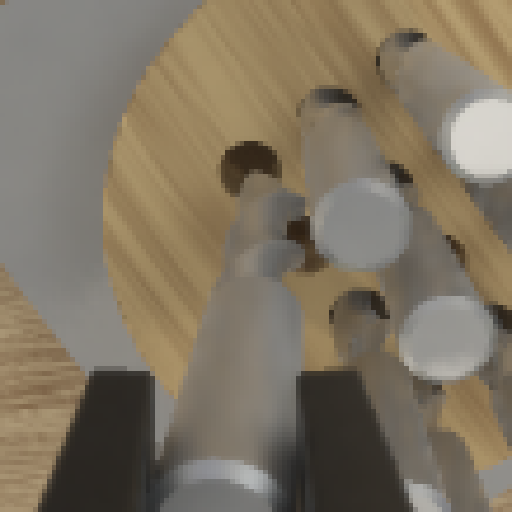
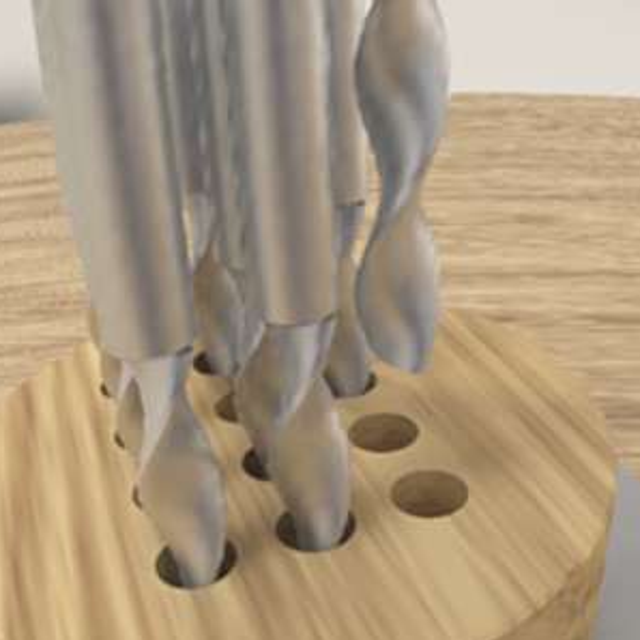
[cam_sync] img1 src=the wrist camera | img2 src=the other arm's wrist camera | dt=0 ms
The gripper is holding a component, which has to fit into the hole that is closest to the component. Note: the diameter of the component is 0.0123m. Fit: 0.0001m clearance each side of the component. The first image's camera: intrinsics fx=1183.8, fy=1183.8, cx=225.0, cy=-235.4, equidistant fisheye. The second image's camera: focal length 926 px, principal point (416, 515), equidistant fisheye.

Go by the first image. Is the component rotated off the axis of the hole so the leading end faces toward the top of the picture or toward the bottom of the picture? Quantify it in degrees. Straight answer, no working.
1° up
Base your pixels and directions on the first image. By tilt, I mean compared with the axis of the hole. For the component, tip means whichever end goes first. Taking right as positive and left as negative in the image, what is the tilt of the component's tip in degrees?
2°
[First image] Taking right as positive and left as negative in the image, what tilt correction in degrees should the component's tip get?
-2°
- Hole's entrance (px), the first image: (250, 171)
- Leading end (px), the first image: (273, 196)
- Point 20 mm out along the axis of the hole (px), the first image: (248, 192)
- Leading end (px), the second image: (396, 355)
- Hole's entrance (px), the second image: (429, 493)
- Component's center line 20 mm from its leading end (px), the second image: (399, 225)
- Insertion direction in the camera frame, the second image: [0.01, 0.77, 0.63]
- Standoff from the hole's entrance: 24.7 mm
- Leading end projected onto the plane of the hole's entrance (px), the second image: (400, 491)
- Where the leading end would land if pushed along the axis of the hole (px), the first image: (274, 169)
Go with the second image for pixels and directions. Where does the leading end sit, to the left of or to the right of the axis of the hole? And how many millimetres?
4.6 mm left
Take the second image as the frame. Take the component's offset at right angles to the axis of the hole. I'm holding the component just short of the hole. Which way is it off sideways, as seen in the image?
Left.
